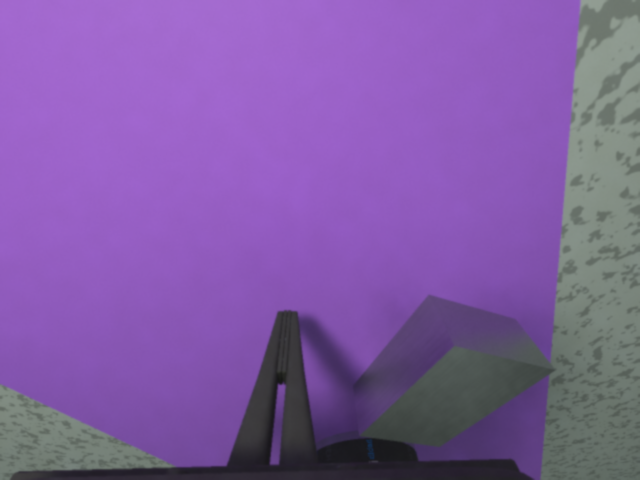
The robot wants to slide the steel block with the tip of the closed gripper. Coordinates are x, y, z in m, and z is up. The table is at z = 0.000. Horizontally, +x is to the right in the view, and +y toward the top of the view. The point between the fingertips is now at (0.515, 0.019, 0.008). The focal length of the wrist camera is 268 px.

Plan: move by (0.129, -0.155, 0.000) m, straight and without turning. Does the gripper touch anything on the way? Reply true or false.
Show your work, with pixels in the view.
Path of the gripper's tip: (288, 316) to (476, 453)
Height above the table: 0.008 m to 0.008 m
After 0.057 m, a finger hits the steel block at (384, 412).
Answer: true
